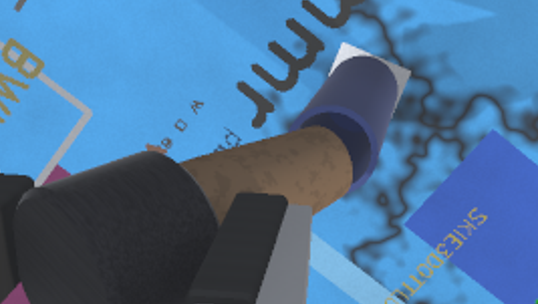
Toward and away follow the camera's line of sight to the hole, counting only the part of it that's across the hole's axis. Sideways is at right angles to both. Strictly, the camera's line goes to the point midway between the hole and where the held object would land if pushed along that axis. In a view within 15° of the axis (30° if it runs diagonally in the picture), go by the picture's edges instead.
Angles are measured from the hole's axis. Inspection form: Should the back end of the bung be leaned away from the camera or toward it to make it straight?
The back end should be leaned 21° toward the camera.
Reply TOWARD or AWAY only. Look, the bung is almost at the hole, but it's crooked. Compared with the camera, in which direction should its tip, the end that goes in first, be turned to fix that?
AWAY
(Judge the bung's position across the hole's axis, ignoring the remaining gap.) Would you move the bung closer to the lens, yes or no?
No
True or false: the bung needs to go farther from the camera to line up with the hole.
True
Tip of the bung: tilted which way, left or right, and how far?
28° to the right
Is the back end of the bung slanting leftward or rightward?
It slants leftward.
